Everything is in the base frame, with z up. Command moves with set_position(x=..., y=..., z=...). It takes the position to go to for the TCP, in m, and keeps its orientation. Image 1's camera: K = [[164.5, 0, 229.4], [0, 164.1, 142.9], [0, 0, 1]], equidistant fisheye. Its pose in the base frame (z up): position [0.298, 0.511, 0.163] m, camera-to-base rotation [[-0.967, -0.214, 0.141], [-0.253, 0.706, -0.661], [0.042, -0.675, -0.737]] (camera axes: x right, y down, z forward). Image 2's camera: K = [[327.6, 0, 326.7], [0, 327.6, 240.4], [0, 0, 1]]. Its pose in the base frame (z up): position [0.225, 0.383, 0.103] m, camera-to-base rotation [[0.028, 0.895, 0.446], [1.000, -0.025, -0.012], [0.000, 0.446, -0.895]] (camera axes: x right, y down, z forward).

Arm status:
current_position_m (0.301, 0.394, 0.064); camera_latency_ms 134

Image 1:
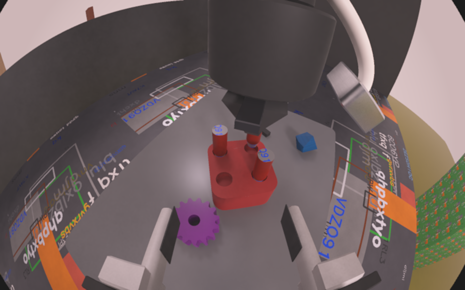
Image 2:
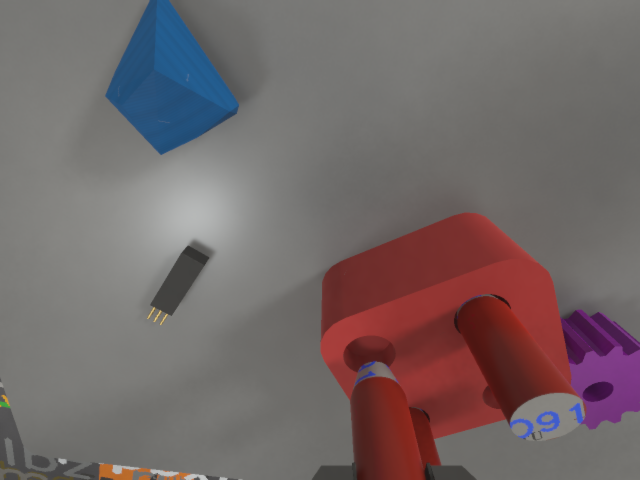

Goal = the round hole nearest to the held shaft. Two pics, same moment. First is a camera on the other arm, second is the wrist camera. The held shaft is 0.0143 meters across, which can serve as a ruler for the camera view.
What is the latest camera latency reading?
134 ms

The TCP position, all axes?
(0.301, 0.394, 0.064)

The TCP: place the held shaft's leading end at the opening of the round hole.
set_position(x=0.301, y=0.393, z=0.057)

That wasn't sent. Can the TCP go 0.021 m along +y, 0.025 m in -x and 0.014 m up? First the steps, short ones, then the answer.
Now at (0.301, 0.394, 0.064)
Move by (-0.025, 0.021, 0.014)
x: 0.301 - 0.025 = 0.276
y: 0.394 + 0.021 = 0.415
z: 0.064 + 0.014 = 0.078
So: set_position(x=0.276, y=0.415, z=0.078)
